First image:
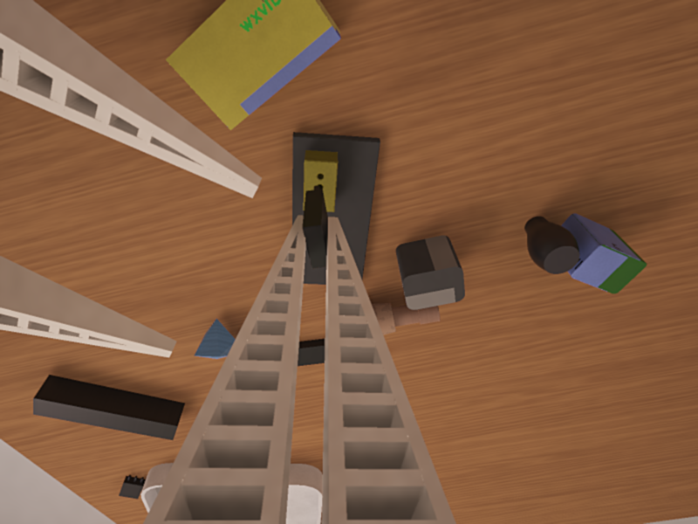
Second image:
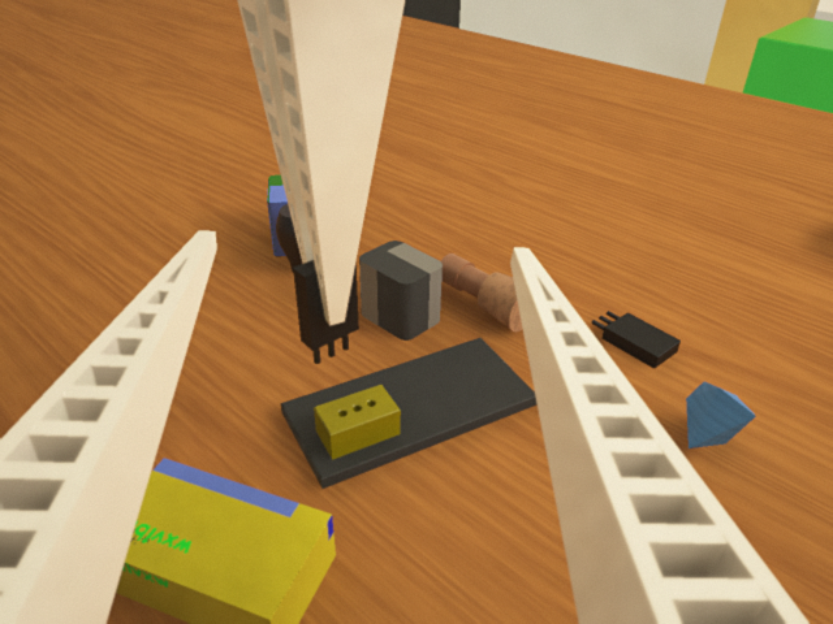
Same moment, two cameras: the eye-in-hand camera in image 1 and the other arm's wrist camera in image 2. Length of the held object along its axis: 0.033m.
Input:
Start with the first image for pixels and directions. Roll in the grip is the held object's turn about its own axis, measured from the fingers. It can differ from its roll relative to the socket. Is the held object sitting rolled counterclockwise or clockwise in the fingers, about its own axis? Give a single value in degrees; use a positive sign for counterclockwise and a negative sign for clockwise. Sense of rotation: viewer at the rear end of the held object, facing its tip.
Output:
12
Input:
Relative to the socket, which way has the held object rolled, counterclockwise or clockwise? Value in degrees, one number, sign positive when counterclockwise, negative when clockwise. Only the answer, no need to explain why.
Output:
12
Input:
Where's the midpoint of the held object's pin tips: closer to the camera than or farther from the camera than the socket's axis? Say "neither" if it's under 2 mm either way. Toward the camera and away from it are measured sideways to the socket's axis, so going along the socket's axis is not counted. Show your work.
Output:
The first image: tip at (318, 199), socket at (319, 187)
The second image: tip at (331, 355), socket at (357, 408)
Let g be the gap along the axis, d the offset away from the first image's camera, and s the offset to the right in the first image
s ≈ -0.3 mm
In the first image it looks 4.6 mm out along the axis: 0.45 g + 0.89 d = 4.6
In the second image it looks 16.0 mm out along the axis: 0.72 g + 0.26 d + 0.64 s = 16.0
Solving: g = 25.2 mm, d = -7.6 mm
Answer: closer
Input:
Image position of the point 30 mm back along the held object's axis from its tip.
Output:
(316, 243)
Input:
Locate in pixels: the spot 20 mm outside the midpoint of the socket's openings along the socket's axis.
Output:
(319, 210)
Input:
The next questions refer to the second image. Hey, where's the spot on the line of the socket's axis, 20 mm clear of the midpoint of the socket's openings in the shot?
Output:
(354, 360)
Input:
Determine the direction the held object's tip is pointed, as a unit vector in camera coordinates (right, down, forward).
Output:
[-0.02, 0.81, 0.58]
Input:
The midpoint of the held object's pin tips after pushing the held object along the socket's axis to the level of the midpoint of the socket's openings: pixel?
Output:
(336, 416)
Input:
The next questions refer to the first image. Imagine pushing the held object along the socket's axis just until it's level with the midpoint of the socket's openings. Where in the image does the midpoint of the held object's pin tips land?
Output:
(319, 171)
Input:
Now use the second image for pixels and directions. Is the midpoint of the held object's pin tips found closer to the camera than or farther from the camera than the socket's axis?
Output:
closer
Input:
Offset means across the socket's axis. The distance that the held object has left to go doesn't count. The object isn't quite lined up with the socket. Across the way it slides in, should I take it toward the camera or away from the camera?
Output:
away
